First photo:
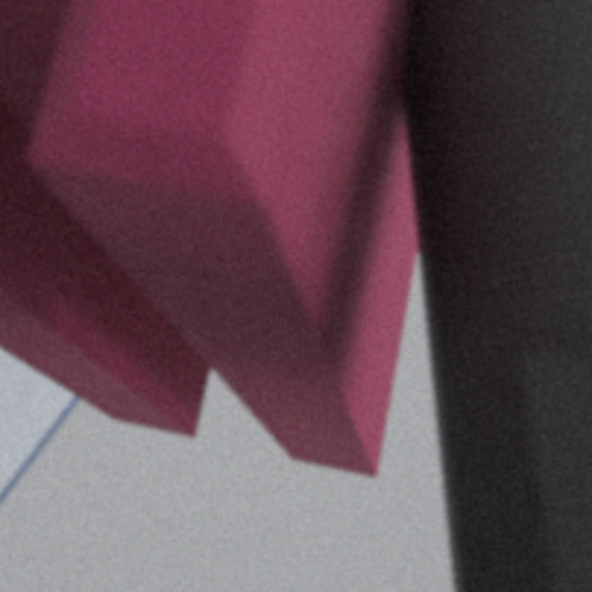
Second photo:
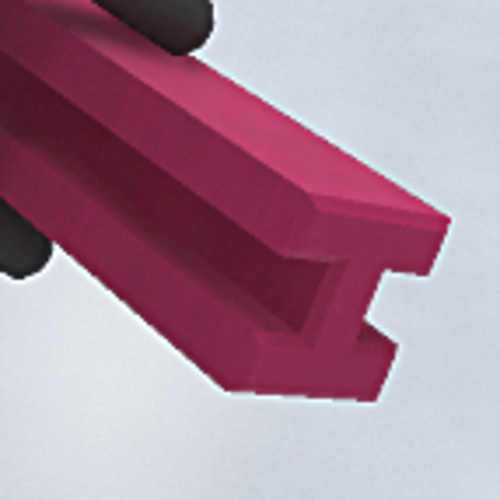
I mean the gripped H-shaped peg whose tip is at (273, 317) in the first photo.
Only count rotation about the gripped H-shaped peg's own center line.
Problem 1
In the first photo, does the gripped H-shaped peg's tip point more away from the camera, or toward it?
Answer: Away
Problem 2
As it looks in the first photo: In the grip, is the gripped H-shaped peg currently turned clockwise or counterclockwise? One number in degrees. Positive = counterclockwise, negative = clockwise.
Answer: -13.8
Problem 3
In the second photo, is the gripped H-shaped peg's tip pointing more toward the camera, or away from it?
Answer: Toward
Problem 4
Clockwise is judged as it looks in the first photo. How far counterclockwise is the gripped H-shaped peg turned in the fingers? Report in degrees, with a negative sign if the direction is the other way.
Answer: -13.8
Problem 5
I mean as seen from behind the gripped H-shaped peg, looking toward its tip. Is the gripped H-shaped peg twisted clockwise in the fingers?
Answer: Yes
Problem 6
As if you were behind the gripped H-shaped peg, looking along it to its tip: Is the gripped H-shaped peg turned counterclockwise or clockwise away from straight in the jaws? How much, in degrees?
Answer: Clockwise, 13.8°
